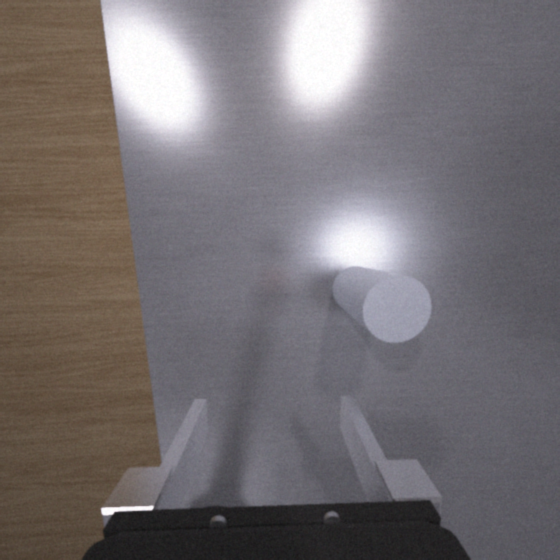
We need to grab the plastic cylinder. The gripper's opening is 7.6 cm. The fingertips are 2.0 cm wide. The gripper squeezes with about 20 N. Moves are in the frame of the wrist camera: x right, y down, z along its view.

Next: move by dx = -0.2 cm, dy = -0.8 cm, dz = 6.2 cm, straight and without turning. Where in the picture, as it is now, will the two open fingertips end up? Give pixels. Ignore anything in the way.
(228, 361) and (319, 360)

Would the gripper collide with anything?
No
